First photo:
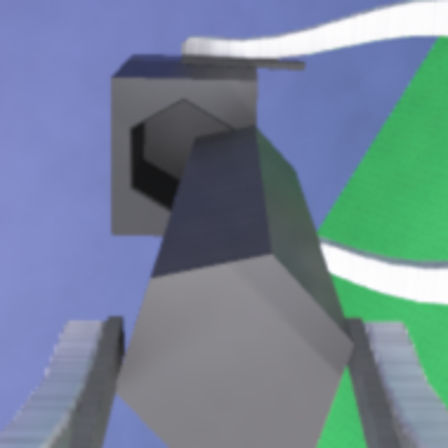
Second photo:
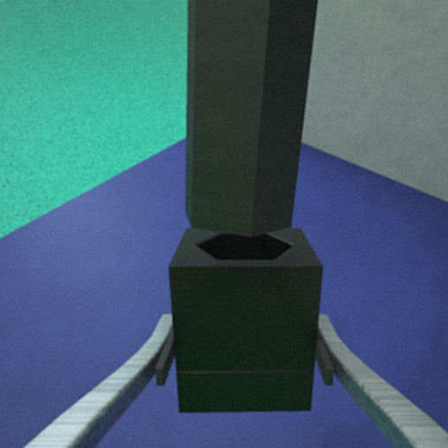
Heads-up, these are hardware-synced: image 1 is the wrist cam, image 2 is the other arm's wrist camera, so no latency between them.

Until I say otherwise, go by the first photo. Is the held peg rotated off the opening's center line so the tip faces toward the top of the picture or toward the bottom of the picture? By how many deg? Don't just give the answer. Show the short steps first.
Tip at x=235, y=182
50 mm back along its center line: x=235, y=225
If it were straight, that would be at x=233, y=239
The difference has a component of 14.4 px toward the top of the picture
At about 4.46 px/mm, that's 14.4 / 4.46 = 3.2 mm
Its tail end leans asin(3.2 / 50) = 4° that way, so its tip points toward the bottom of the picture
Answer: 4 degrees down

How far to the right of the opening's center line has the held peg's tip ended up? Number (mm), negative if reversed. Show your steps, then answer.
Tip at x=235, y=182, opening at x=183, y=159
Gap along the axis ≈ 12.7 mm
Pushed straight in, it lands at x=236, y=171
Its miss has a component of 53.4 px right
Scale that way ≈ 3.6 px/mm
Offset = 53.4 / 3.6 = 14.8 mm
Answer: 14.8

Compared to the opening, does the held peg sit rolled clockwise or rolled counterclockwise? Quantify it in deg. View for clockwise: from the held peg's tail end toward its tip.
17 degrees clockwise

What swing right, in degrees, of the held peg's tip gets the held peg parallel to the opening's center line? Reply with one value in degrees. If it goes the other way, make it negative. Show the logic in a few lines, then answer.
Tip at x=235, y=182
50 mm back along its center line: x=235, y=225
If it were straight, that would be at x=233, y=239
The difference has a component of 2.0 px right
At about 4.66 px/mm, that's 2.0 / 4.66 = 0.4 mm
Its tail end leans asin(0.4 / 50) = 0° that way
Answer: 0

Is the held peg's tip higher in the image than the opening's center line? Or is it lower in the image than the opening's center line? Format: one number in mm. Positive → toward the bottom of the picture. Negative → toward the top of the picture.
3.1

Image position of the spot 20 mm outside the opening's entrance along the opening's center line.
x=178, y=177

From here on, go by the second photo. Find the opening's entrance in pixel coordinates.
x=244, y=244

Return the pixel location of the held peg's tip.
x=236, y=219

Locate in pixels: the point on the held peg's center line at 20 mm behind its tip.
x=240, y=148

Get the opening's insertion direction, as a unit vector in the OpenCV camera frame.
[-0.01, 0.94, 0.34]

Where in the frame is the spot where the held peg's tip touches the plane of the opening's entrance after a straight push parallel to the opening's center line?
x=236, y=260
